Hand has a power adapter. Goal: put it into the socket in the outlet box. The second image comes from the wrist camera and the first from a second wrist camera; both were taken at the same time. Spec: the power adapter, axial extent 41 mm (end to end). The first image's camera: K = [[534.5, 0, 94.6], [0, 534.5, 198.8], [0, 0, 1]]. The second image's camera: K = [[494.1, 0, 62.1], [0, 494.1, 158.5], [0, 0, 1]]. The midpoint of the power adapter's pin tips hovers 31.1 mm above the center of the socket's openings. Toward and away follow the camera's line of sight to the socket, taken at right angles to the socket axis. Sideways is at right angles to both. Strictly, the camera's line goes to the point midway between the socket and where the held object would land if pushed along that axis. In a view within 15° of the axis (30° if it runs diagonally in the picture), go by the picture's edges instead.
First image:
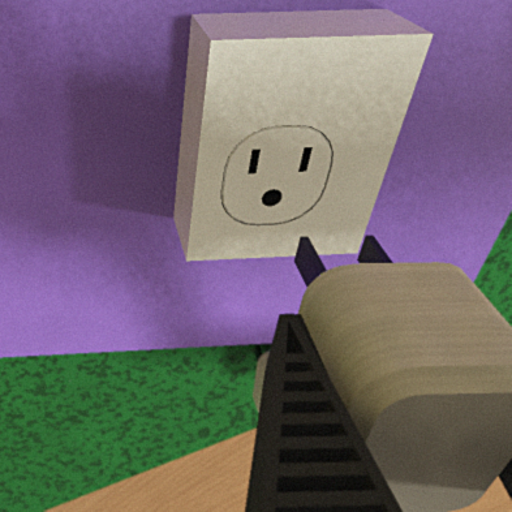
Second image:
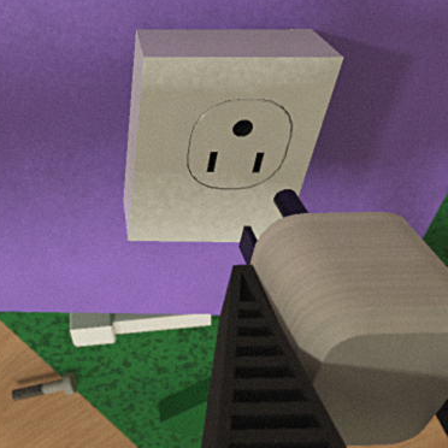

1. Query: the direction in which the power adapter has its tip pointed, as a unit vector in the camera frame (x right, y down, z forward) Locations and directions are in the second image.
[-0.01, -0.56, 0.83]
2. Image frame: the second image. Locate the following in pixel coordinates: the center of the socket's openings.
[238, 146]
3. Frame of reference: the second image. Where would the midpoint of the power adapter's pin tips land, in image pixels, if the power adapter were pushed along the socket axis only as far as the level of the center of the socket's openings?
[239, 141]
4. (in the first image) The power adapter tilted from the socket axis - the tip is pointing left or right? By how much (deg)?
2° right
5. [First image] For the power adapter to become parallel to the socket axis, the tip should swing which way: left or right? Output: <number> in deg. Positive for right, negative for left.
-2
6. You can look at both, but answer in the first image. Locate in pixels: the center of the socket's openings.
[276, 178]
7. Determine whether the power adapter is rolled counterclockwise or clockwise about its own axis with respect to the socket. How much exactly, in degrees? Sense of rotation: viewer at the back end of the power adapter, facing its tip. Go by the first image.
0°
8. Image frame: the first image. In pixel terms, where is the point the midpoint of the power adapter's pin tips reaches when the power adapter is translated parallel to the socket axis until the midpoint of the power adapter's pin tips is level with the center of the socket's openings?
[275, 184]
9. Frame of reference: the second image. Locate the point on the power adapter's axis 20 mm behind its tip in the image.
[317, 288]
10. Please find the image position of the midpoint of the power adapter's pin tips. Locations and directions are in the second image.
[277, 217]
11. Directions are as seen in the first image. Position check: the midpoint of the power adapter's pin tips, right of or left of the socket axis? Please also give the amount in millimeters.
0.9 mm left
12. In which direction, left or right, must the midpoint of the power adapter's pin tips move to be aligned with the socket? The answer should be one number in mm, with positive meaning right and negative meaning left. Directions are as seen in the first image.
0.9
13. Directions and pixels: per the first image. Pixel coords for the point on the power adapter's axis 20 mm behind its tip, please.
[369, 344]
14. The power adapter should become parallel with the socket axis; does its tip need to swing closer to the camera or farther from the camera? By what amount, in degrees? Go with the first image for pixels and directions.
1° closer
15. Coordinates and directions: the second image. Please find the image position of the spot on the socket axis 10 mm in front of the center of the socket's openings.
[248, 168]
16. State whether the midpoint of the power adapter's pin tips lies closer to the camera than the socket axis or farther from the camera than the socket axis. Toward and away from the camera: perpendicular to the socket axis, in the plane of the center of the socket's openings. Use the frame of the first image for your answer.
Farther
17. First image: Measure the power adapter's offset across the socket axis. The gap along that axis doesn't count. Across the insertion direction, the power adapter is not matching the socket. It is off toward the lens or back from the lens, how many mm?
Back from the lens, 1.4 mm.
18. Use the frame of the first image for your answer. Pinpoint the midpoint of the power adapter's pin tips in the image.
[326, 266]
